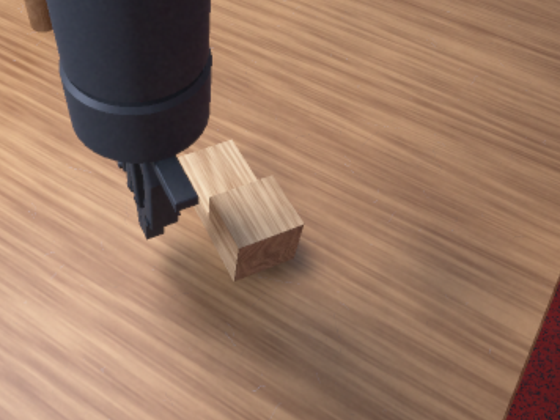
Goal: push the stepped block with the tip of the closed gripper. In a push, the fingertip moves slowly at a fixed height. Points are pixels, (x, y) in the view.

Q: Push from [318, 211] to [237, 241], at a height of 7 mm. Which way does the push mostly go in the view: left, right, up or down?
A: left

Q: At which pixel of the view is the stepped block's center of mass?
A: [240, 211]

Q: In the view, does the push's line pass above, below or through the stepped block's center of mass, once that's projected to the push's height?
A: Below it

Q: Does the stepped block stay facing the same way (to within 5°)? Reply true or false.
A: false
